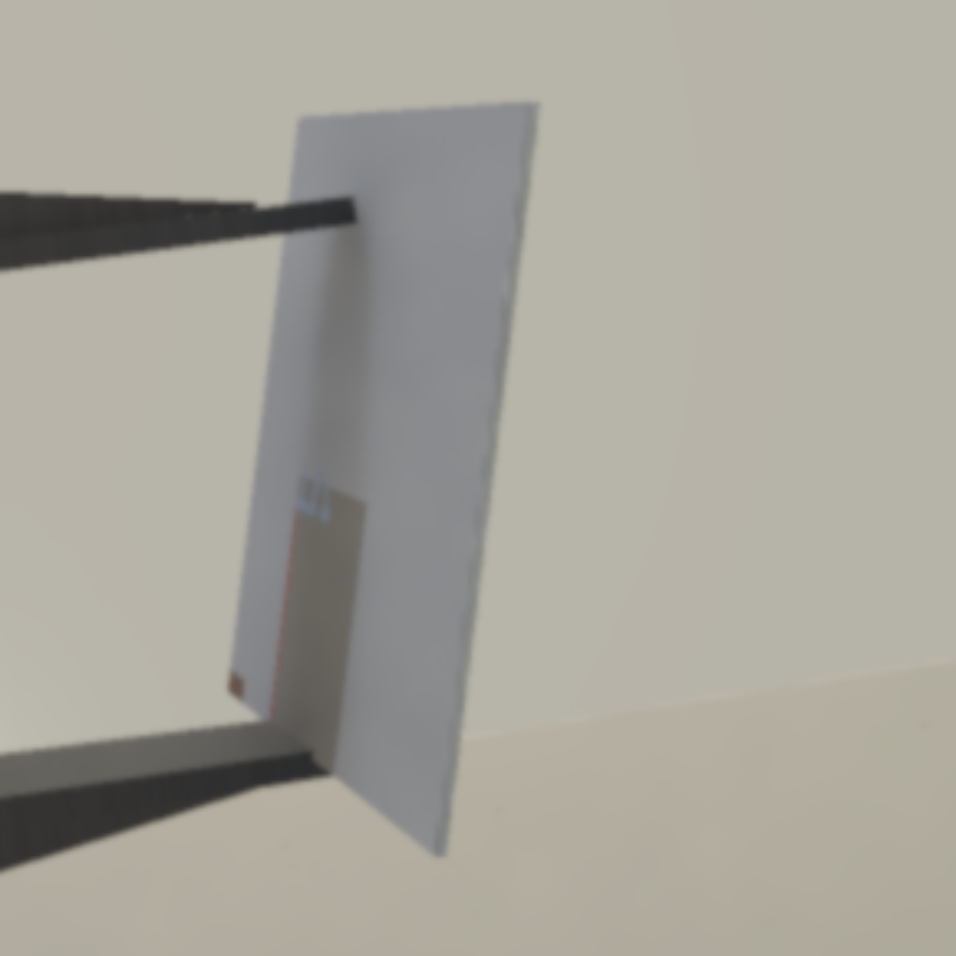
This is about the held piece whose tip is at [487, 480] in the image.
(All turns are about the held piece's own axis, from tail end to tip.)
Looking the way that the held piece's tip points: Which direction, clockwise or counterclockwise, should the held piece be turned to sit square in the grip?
clockwise
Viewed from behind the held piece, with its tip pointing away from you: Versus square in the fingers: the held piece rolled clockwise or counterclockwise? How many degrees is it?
counterclockwise, 14 degrees
